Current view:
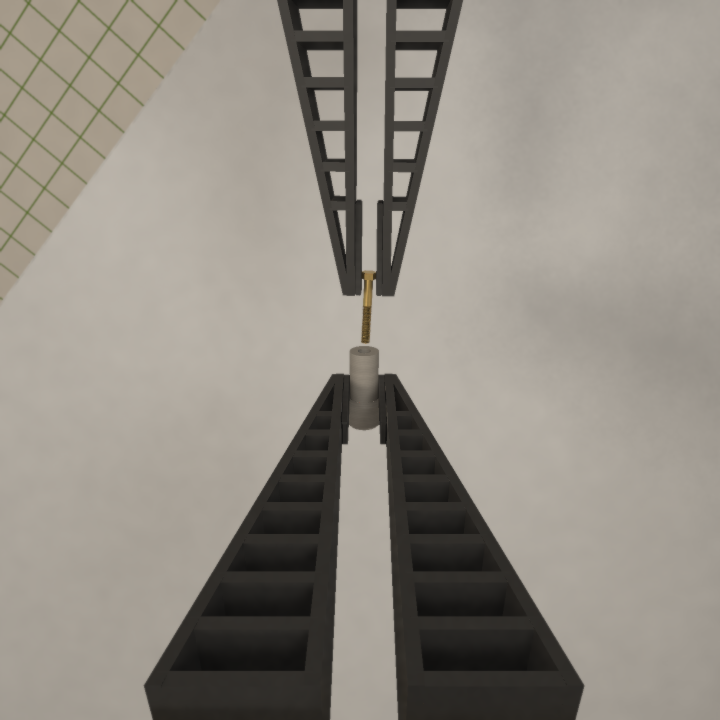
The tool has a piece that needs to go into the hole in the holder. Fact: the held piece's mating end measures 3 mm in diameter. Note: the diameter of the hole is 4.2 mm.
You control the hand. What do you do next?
Tilt the piece's rear end 3° left, pivoting on its tip. Move the piece 7.5 mm toward the camera. Then slide it straight in.
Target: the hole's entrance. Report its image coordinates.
[364, 350]
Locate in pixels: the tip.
[365, 342]
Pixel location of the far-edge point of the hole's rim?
[364, 348]
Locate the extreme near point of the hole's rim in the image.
[364, 353]
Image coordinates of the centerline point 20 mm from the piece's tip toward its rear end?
[368, 283]
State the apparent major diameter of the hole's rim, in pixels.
13 px
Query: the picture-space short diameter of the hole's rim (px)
5 px
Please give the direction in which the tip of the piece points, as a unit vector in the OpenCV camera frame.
[-0.05, 0.93, 0.36]
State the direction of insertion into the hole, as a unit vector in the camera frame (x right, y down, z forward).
[0.00, 0.93, 0.36]
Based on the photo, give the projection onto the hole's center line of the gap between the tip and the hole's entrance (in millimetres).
0.2 mm
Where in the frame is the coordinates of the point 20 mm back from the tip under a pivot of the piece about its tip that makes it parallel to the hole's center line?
[365, 283]
